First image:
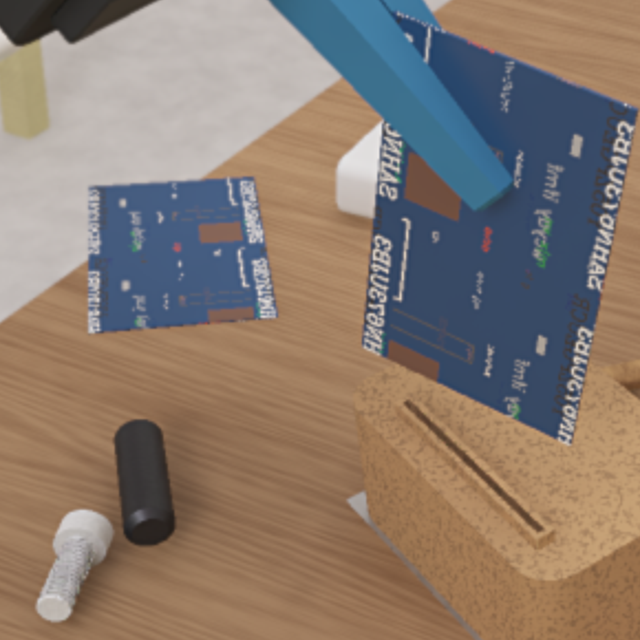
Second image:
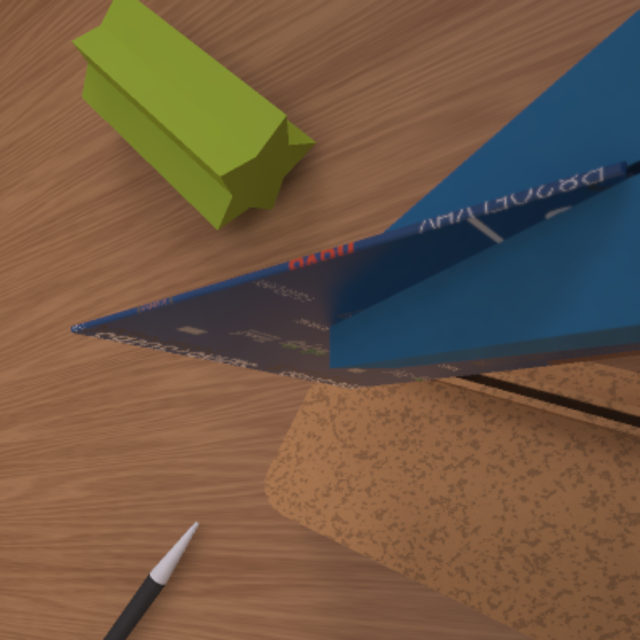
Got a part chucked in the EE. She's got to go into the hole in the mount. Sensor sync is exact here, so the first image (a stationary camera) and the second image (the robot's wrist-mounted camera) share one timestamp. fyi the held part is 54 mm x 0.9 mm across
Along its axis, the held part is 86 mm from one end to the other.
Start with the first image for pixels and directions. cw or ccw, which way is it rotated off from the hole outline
ccw
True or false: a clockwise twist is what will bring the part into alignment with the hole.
True
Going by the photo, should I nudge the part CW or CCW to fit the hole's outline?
Nudge it 25° CW.
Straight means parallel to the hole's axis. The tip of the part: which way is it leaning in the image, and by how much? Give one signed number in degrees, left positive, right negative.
10°
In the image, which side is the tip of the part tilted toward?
Left
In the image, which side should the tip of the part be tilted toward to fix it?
Right
